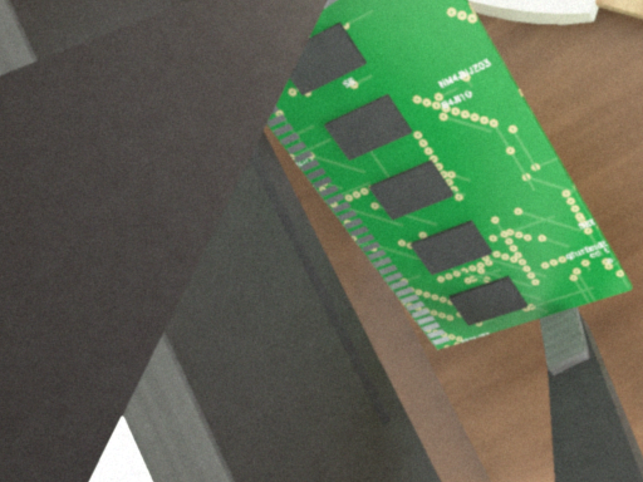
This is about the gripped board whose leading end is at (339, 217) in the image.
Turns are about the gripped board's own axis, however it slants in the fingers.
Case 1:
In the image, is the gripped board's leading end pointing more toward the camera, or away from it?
Away

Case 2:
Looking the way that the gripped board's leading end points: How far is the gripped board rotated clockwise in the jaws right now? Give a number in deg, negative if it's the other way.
-3

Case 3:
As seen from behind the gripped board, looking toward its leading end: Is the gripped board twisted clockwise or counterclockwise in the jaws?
Counterclockwise

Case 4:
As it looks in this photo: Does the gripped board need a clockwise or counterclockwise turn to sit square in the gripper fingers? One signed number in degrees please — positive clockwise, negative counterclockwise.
3

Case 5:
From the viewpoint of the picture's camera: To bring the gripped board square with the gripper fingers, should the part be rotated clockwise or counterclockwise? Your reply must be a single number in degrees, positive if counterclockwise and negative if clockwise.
-3
